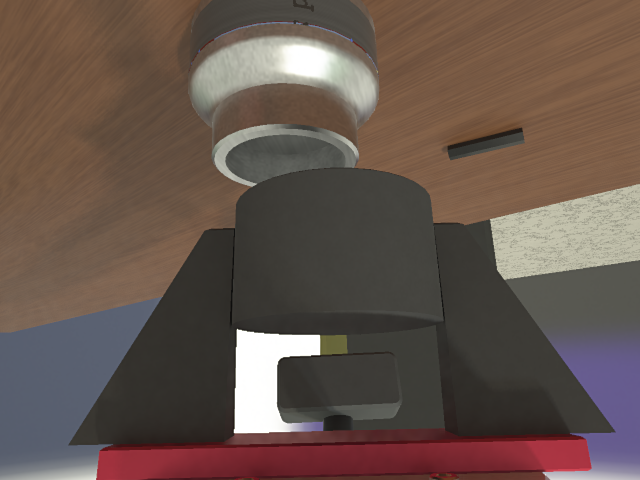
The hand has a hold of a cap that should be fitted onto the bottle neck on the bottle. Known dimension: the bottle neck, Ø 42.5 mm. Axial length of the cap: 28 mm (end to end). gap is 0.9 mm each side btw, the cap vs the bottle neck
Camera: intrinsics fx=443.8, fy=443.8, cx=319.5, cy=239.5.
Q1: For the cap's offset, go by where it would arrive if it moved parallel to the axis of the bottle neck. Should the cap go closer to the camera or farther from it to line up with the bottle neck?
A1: Farther
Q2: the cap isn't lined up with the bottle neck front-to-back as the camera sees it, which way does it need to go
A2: back, away from the camera
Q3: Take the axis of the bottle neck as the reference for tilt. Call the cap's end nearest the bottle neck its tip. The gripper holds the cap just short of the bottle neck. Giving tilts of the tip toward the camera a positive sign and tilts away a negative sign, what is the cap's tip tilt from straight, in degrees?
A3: -2°
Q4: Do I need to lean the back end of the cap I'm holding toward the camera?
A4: No.
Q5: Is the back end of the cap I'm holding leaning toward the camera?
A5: Yes.
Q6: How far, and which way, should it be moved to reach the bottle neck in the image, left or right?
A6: 12.2 mm left
